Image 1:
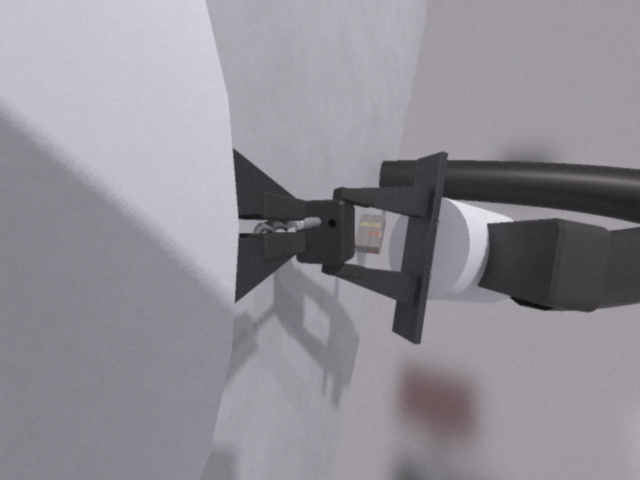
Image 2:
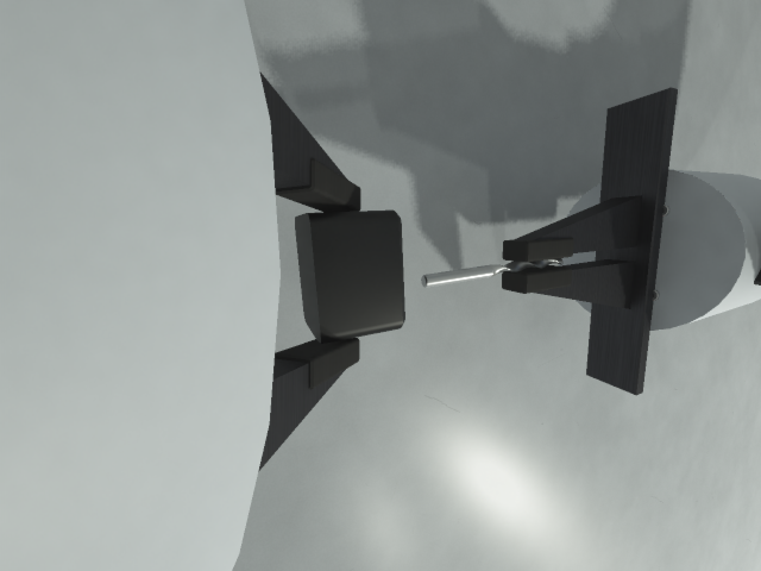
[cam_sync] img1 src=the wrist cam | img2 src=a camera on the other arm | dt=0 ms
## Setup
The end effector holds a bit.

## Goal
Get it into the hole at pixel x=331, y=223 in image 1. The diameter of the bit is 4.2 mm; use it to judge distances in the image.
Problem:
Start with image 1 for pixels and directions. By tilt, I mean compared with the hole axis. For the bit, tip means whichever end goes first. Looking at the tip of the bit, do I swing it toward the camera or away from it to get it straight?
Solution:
Toward

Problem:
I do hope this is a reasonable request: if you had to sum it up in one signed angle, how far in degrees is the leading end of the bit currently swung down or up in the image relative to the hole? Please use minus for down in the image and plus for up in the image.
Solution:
+2°

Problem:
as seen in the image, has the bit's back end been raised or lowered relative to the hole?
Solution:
it's been lowered.

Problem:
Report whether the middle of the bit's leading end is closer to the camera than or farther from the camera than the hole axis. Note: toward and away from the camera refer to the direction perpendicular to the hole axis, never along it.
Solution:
Farther
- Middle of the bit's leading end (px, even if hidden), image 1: (316, 221)
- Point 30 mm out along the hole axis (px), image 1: (308, 223)
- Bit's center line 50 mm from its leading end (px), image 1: (267, 227)
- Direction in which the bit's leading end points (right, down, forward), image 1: [0.26, -0.09, 0.96]
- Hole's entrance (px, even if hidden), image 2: (397, 284)
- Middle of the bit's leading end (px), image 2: (423, 281)
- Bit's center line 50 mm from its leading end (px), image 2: (548, 261)
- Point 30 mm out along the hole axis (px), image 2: (479, 273)
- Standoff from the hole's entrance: 11.0 mm
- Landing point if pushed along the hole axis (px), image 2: (391, 285)
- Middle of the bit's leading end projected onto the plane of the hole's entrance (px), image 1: (324, 221)

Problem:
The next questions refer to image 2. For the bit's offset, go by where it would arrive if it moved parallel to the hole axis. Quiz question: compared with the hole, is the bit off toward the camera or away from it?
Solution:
Away from it

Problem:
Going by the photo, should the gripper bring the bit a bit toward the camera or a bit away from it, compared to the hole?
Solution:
A bit toward the camera, 4.0 mm.
